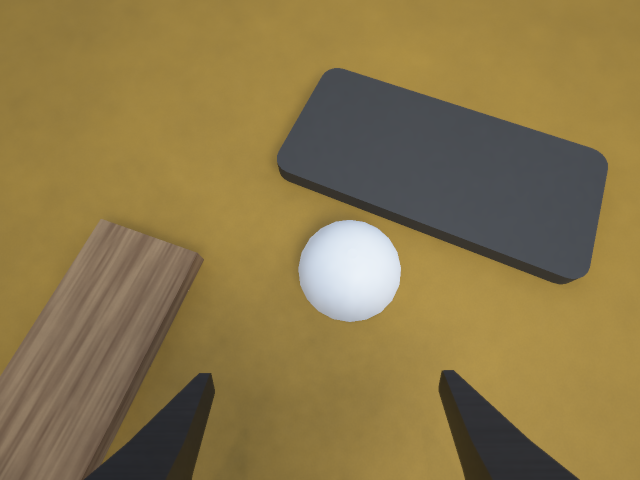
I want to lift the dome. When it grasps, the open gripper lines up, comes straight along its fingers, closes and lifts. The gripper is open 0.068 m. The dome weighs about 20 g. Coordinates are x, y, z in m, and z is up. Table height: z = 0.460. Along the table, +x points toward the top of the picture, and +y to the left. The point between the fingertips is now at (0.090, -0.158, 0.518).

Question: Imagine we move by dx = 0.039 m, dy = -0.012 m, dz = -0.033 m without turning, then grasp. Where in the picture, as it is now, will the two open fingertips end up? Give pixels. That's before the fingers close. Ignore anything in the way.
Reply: (272, 283) and (433, 281)

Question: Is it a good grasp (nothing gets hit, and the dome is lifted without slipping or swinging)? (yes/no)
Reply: no
